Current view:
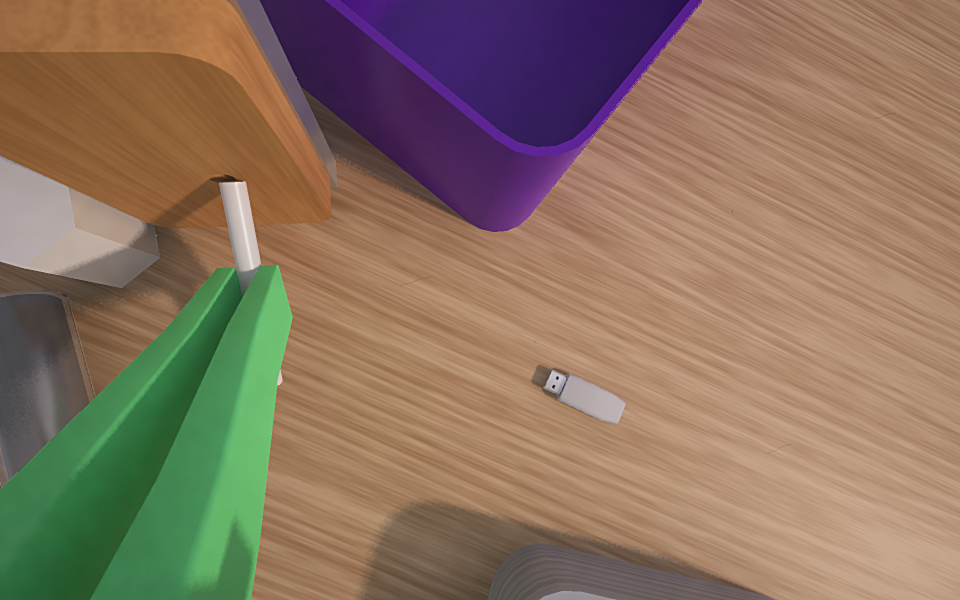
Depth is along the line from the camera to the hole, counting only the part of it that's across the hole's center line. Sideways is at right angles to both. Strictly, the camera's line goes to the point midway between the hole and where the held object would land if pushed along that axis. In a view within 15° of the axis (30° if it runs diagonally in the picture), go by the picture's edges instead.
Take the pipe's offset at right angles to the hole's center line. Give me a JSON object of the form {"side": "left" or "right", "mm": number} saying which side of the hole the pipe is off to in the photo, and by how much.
{"side": "right", "mm": 2.4}
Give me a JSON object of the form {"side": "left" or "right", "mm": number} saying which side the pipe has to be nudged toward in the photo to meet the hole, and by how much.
{"side": "left", "mm": 2.4}
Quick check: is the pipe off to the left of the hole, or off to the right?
It's off to the right.
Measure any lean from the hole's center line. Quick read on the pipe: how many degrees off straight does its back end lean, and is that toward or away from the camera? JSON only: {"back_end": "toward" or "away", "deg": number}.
{"back_end": "away", "deg": 23}
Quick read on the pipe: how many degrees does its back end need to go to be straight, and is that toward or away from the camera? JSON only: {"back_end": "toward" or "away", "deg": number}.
{"back_end": "toward", "deg": 23}
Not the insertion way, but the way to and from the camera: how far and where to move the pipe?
2.3 mm farther from the camera
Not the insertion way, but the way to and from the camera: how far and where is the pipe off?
2.3 mm too close to the camera
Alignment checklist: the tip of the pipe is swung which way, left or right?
left
